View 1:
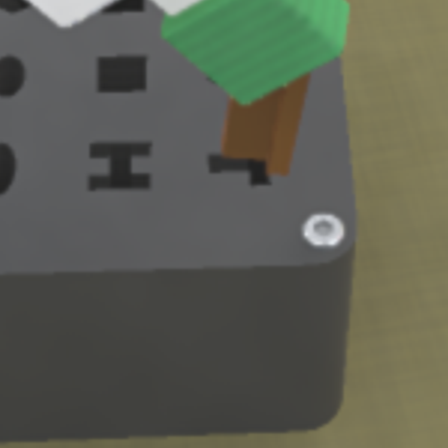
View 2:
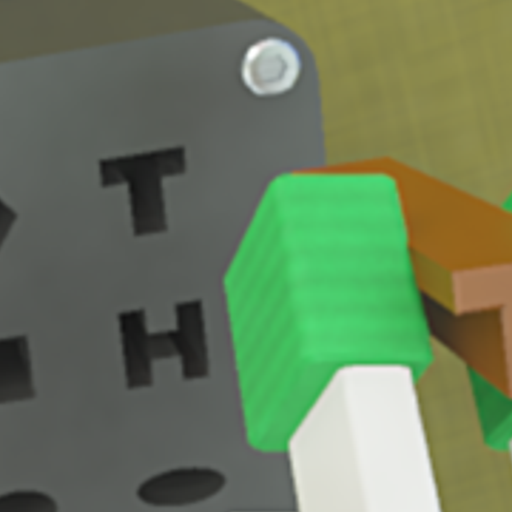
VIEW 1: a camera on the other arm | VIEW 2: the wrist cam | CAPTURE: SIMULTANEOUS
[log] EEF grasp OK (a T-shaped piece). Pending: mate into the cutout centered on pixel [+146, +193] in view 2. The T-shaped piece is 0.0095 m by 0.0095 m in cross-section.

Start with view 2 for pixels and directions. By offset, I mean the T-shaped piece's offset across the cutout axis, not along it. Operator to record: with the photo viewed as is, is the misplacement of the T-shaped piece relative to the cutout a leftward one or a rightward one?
Rightward
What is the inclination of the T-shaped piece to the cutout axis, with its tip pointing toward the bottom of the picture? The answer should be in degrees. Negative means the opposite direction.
+7
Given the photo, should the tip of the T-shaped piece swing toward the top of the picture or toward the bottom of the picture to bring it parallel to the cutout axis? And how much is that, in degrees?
up, 7 degrees
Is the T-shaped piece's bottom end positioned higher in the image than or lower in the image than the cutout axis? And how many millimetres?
higher, 4.3 mm
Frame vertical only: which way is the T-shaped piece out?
Toward the top
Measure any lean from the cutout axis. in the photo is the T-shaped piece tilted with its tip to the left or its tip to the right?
right
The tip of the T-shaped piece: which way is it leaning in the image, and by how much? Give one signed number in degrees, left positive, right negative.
-5°
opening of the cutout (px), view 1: (239, 162)
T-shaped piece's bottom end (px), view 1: (253, 151)
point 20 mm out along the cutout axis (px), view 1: (239, 76)
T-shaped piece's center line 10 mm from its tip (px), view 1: (263, 102)
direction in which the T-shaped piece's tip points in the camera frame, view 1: [-0.17, 0.73, 0.66]
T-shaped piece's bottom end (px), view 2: (344, 209)
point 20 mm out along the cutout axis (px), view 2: (185, 246)
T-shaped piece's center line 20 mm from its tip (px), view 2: (402, 246)
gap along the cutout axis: 21.2 mm
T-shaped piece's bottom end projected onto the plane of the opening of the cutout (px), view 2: (283, 157)
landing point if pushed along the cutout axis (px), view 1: (252, 241)
